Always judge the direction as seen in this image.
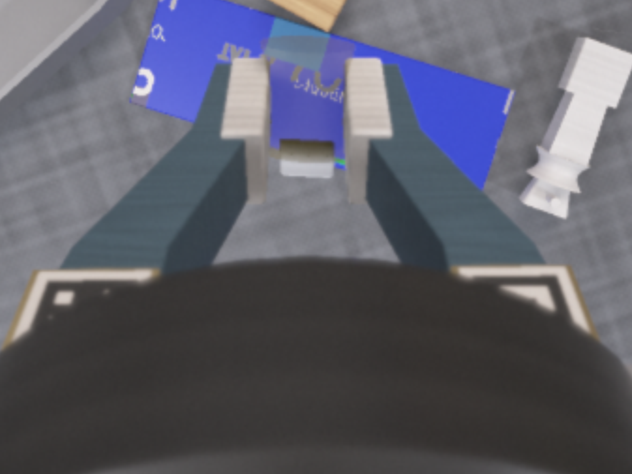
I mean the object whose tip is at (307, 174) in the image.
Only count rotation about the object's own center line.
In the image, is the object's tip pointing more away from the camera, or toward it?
away
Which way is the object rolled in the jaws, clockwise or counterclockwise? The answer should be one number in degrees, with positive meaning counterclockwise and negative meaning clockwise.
-5
